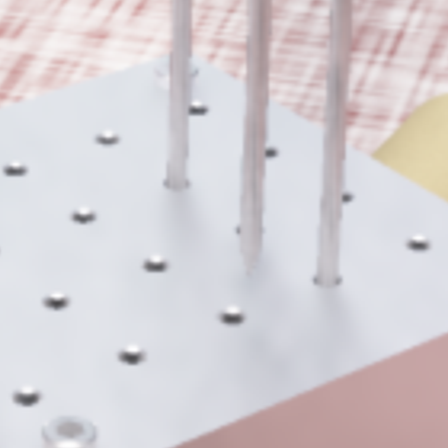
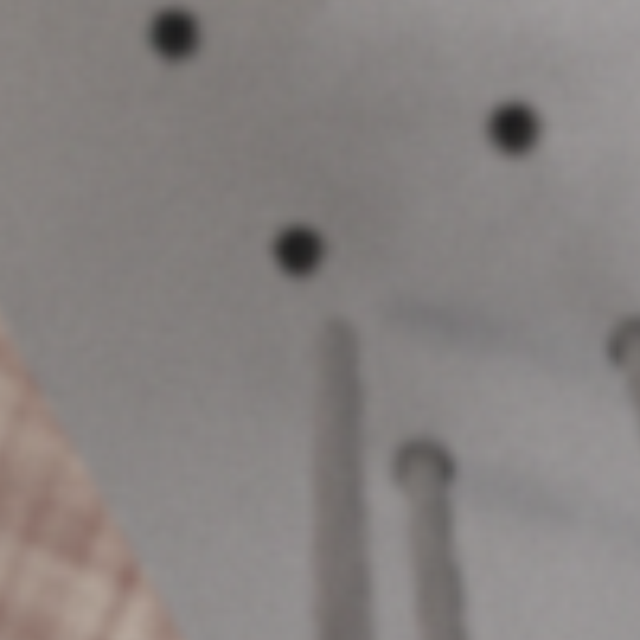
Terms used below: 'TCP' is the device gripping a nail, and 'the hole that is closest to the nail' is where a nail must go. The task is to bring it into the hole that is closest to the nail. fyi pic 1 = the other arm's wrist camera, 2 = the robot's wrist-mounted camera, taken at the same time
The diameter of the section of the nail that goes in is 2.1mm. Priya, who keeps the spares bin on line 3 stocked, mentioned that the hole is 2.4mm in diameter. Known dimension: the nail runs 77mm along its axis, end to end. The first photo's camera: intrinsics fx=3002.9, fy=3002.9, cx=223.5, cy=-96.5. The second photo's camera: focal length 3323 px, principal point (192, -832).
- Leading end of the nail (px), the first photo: (249, 276)
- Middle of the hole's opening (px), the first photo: (232, 316)
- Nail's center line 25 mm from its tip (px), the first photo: (259, 35)
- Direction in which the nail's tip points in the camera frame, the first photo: [-0.03, 0.91, 0.40]
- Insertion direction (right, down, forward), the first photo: [-0.03, 0.92, 0.40]
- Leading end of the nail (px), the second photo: (334, 315)
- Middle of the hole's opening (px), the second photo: (298, 253)
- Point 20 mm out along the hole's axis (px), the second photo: (304, 415)
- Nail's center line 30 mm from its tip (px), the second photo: (343, 600)
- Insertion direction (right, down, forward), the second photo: [0.02, 0.00, 1.00]
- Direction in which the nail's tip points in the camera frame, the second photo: [0.03, 0.00, 1.00]
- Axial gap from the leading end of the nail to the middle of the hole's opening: 3.3 mm
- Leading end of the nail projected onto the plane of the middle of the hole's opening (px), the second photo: (332, 290)
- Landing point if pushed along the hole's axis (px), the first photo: (247, 307)

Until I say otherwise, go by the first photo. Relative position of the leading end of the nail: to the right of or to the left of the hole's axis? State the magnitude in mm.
Right, 1.4 mm

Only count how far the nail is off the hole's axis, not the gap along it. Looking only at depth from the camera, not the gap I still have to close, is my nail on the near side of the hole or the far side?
It's on the far side.

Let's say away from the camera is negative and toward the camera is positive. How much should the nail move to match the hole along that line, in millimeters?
+1.9 mm
